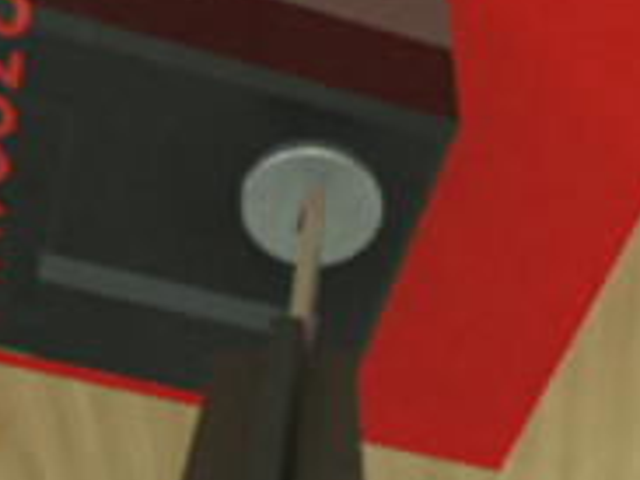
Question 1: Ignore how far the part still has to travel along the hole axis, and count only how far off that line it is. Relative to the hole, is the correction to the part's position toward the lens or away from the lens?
Away from the lens
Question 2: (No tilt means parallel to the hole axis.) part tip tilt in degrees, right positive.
2
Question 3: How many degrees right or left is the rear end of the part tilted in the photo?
2° left.
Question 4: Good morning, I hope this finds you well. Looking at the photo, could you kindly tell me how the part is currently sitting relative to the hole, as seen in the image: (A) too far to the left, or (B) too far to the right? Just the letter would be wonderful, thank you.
B
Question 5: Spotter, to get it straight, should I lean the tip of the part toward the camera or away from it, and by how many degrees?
Away from the camera, 10°
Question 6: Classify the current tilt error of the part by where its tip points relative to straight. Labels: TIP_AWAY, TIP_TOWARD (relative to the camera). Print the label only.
TIP_TOWARD
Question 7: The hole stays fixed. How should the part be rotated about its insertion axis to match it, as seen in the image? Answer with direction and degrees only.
clockwise 18 degrees
